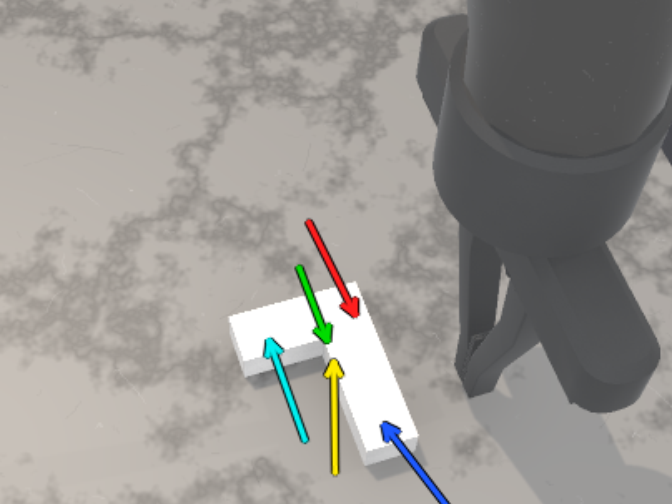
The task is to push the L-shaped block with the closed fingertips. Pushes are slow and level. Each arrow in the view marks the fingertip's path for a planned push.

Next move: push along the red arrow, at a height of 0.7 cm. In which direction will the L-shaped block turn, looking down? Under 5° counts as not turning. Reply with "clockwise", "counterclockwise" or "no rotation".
clockwise
